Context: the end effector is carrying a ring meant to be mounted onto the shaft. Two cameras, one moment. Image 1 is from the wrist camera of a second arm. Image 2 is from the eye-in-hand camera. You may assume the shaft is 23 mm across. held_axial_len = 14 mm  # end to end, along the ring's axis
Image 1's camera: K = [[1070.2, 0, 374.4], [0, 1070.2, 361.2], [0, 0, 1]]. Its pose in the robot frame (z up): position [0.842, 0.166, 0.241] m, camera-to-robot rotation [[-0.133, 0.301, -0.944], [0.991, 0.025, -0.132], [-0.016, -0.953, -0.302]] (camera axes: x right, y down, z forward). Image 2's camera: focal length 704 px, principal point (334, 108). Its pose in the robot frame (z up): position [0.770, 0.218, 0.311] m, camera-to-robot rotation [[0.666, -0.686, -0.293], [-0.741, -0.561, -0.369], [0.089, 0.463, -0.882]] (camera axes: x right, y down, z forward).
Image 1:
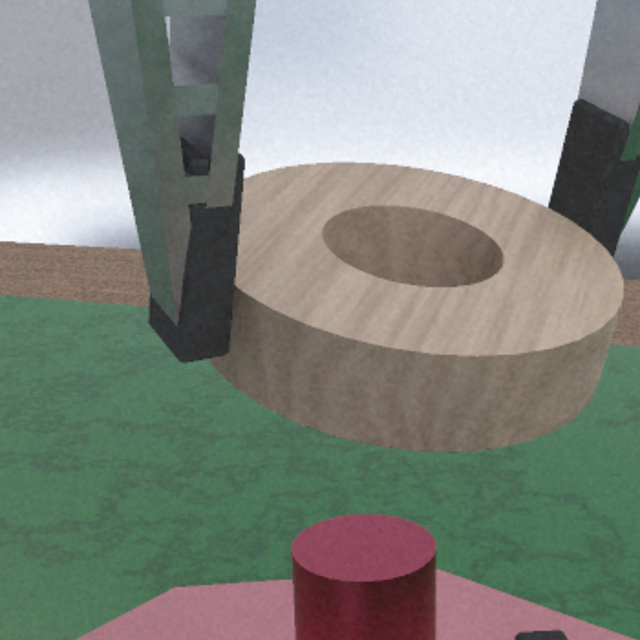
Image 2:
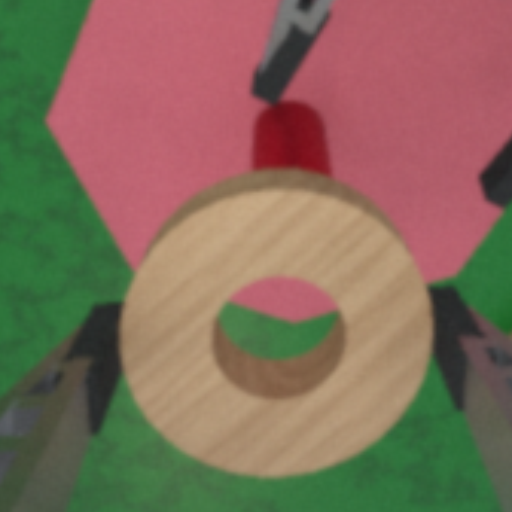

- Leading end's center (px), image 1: (397, 331)
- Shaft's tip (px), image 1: (364, 545)
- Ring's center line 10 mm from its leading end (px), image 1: (408, 271)
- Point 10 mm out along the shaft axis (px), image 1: (362, 487)
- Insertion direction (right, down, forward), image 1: [0.02, 0.95, 0.30]
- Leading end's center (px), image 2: (278, 304)
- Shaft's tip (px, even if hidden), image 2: (294, 216)
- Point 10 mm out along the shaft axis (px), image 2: (296, 240)
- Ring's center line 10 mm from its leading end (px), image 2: (279, 327)
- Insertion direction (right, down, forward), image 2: [-0.09, -0.46, 0.88]
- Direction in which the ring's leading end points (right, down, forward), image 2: [-0.09, -0.19, 0.98]
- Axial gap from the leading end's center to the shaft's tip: 35.3 mm
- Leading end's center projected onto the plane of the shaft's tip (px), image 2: (275, 207)
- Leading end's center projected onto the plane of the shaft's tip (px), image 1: (400, 545)
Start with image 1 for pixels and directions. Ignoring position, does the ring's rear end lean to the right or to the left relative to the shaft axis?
Right
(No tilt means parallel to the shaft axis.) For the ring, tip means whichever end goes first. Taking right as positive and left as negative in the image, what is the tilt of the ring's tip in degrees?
-8.9°
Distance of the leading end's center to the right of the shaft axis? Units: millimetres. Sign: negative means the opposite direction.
5.7
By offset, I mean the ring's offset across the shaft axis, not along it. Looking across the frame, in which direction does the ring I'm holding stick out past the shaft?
To the right.
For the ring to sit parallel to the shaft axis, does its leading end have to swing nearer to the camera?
Yes
